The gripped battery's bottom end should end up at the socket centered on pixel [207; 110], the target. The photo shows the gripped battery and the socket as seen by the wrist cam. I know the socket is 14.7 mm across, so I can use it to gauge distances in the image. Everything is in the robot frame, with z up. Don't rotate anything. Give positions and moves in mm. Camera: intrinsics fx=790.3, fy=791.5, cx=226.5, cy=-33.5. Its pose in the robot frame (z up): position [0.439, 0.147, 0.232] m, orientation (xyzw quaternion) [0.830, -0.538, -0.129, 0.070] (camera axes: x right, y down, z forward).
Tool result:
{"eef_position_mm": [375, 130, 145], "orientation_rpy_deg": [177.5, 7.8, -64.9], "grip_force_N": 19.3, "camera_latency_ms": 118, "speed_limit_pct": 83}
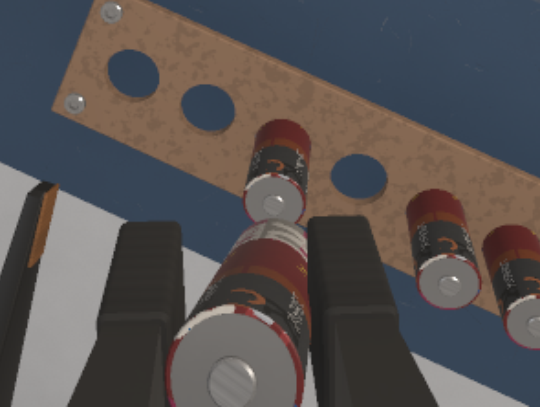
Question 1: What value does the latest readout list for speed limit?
83%
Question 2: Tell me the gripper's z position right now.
145
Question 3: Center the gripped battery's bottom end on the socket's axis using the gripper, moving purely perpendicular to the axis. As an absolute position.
[358, 148, 145]
